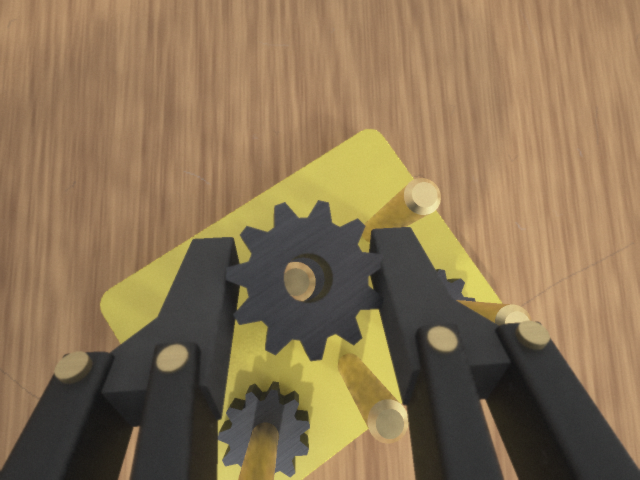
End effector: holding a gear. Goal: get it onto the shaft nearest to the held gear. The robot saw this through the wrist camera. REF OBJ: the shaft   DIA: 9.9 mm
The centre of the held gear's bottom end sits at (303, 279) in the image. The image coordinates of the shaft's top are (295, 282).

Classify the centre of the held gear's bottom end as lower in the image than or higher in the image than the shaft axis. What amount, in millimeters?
Higher, 1 mm

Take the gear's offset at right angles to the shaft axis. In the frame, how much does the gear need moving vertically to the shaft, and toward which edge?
1 mm, toward the bottom edge
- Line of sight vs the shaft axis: 1°

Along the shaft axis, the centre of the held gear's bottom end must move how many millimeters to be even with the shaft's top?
Hard to tell when looking along the axis: about 0 to 7 mm. A side view would settle it.
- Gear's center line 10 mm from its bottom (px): (308, 278)
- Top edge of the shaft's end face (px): (295, 268)
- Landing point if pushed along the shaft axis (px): (303, 279)

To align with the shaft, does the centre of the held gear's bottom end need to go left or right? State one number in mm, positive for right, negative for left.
-2

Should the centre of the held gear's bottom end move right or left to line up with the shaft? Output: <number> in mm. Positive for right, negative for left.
-2
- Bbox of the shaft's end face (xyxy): [281, 268, 309, 295]

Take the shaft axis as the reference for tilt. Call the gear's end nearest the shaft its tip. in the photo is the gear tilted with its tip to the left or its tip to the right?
left
